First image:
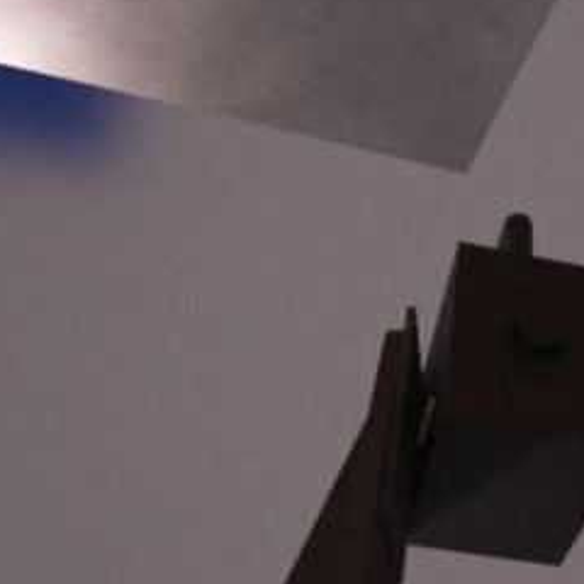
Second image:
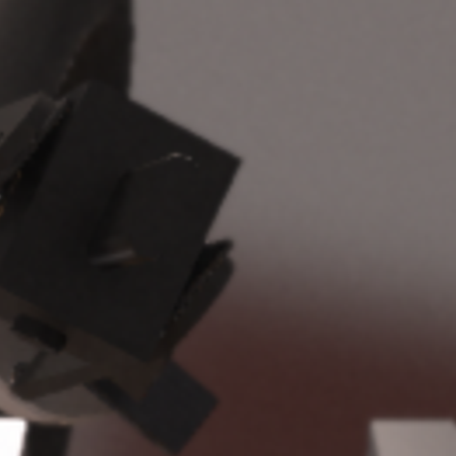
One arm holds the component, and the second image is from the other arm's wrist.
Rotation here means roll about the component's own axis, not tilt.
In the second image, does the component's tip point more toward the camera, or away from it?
toward

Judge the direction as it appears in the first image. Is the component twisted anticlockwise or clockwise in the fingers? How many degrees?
13° clockwise

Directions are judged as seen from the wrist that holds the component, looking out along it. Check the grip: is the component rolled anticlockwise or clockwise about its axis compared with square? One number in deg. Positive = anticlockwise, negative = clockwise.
-13
